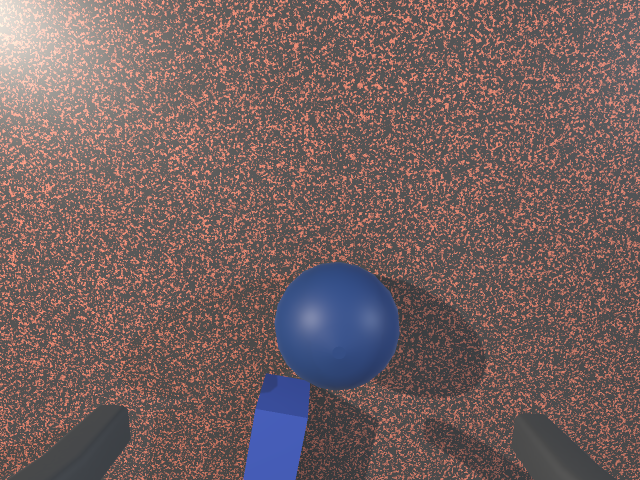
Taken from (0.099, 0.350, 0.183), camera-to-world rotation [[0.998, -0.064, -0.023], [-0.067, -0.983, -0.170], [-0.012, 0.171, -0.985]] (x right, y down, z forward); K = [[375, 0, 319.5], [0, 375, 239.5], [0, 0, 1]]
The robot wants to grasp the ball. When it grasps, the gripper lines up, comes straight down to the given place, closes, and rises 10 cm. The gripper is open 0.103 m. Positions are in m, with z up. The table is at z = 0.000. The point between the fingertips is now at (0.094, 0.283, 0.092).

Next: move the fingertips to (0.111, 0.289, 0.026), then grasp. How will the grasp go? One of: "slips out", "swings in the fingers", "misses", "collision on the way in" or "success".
success
